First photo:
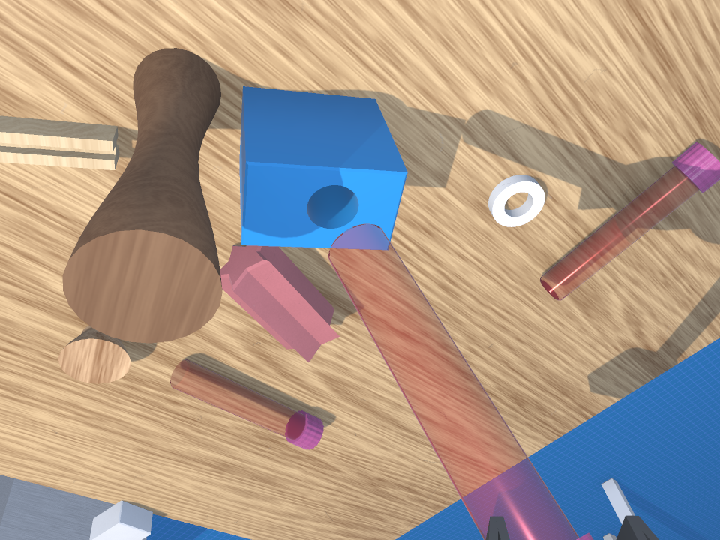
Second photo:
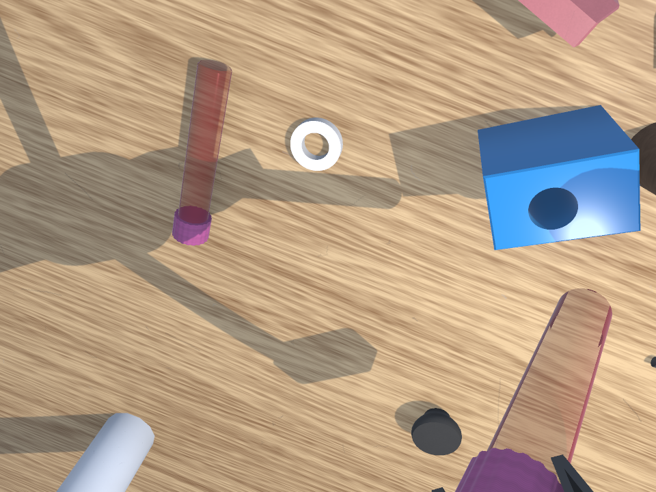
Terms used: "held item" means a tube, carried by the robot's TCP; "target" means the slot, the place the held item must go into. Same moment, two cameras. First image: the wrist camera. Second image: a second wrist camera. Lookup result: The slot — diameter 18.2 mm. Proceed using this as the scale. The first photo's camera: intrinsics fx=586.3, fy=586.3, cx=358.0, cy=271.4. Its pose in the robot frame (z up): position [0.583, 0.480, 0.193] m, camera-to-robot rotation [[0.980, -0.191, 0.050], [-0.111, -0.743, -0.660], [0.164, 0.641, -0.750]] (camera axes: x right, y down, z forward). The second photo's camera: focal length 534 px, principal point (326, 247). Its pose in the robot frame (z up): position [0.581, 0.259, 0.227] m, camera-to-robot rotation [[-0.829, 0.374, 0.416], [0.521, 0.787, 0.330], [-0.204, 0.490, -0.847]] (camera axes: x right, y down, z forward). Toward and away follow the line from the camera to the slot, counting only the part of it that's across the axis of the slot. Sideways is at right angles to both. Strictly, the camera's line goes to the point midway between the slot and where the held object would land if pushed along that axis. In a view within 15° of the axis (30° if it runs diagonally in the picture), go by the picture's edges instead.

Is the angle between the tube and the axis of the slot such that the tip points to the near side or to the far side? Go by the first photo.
near side
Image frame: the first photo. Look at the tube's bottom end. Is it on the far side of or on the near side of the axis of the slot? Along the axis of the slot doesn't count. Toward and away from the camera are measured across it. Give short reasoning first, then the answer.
The first photo: tip at (354, 243), slot at (333, 207)
The second photo: tip at (584, 309), slot at (552, 209)
Let g be the gap along the axis, d the offset away from the first photo's camera, and s the offset to the right in the first photo
s ≈ 3.9 mm
In the first photo it looks 10.9 mm out along the axis: 0.57 g + 0.82 d - 0.01 s = 10.9
In the second photo it looks 35.4 mm out along the axis: 0.45 g - 0.88 d + 0.13 s = 35.4
Solving: g = 43.9 mm, d = -17.2 mm
Final answer: near side
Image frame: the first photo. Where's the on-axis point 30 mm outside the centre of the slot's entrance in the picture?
(345, 261)
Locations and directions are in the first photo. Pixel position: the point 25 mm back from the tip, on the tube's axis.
(397, 314)
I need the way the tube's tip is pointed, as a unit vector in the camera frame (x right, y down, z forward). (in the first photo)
[-0.43, -0.74, 0.51]
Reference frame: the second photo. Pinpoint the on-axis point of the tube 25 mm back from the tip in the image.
(570, 346)
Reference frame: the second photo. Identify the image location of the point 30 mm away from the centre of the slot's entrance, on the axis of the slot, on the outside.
(566, 246)
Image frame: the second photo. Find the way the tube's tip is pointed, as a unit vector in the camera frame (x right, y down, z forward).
[0.54, -0.35, 0.77]
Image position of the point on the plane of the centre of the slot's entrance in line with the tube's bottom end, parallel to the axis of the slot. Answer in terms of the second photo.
(562, 246)
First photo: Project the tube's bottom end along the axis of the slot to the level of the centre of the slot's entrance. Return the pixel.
(333, 163)
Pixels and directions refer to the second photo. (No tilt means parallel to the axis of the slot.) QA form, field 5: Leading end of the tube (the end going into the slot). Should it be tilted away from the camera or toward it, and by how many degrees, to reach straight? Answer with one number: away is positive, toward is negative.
-14°
